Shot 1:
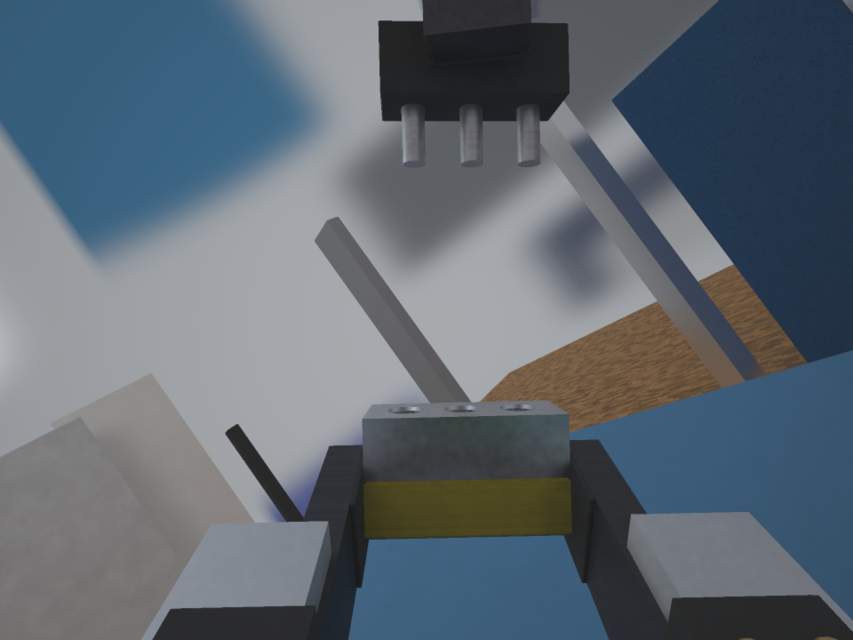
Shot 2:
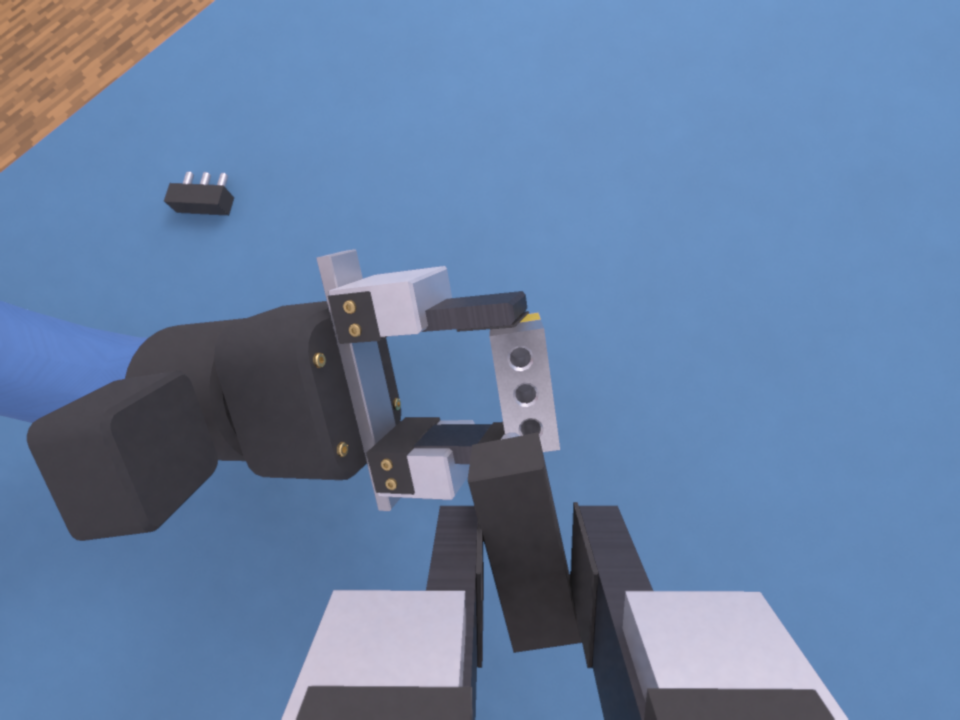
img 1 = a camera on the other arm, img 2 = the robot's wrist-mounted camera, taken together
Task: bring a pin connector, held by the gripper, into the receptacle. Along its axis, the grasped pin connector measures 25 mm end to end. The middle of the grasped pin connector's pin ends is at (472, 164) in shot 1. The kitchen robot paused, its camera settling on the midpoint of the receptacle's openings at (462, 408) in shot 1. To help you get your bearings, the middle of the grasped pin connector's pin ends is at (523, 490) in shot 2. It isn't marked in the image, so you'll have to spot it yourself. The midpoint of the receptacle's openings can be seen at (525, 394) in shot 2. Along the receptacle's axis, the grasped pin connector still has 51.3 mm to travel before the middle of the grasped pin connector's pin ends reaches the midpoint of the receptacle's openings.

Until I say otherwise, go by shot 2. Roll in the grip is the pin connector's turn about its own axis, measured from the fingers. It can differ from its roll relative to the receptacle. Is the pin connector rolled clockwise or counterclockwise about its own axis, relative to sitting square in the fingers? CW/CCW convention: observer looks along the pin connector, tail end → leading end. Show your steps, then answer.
Across its leading end, its midline runs from (513, 492) to (532, 488)
Square in the fingers, that would run from (513, 490) to (532, 490)
So it's rolled about 12° counterclockwise
Answer: Counterclockwise
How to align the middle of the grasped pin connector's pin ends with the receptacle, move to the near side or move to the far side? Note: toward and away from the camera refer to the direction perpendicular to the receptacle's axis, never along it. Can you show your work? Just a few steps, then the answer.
Shot 2: leading end at (523, 490), receptacle at (525, 394)
Shot 1: leading end at (472, 164), receptacle at (462, 408)
Let g be the gap along the axis, d the offset away from shot 2's camera, and s the offset to the right in shot 2
s ≈ -3.6 mm
In shot 2 it looks 20.9 mm out along the axis: 0.35 g + 0.94 d + 0.03 s = 20.9
In shot 1 it looks 49.8 mm out along the axis: 0.98 g + 0.01 d + 0.18 s = 49.8
Solving: g = 51.4 mm, d = 3.2 mm
Answer: Near side
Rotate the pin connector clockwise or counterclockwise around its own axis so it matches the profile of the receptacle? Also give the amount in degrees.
4 degrees clockwise
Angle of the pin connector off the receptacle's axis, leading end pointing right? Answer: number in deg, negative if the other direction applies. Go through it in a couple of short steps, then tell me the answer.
Leading end at (523, 490)
20 mm back along its center line: (526, 547)
If it were straight, that would be at (528, 547)
The difference has a component of 1.8 px left
At about 5.39 px/mm, that's 1.8 / 5.39 = 0.3 mm
Its tail end leans asin(0.3 / 20) = 1° that way, so its leading end points right
Answer: 1
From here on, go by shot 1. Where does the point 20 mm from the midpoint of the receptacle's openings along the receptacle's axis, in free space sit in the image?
(460, 315)
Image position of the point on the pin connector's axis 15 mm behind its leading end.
(470, 91)
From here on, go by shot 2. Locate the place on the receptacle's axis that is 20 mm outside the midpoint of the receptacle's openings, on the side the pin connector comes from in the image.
(529, 420)
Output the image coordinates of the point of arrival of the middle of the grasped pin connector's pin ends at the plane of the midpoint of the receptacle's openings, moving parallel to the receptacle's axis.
(515, 405)
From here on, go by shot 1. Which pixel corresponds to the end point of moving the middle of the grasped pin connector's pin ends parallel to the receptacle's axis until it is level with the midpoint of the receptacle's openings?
(478, 411)
